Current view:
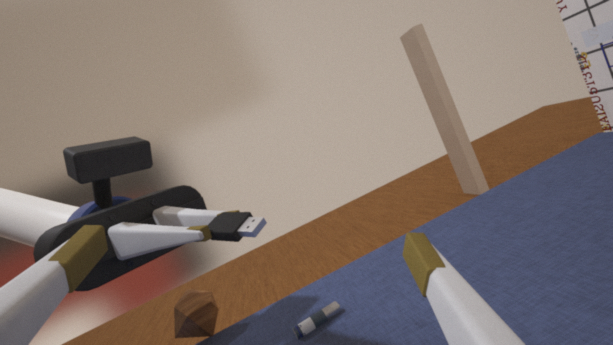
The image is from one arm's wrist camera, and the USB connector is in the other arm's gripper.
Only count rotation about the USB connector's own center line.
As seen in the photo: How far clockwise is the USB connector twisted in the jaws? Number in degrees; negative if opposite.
-20
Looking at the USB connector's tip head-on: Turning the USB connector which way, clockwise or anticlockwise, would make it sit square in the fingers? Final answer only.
Clockwise
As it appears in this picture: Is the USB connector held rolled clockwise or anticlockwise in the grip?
Anticlockwise
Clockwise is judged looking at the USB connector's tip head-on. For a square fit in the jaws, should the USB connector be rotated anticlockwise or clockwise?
Clockwise
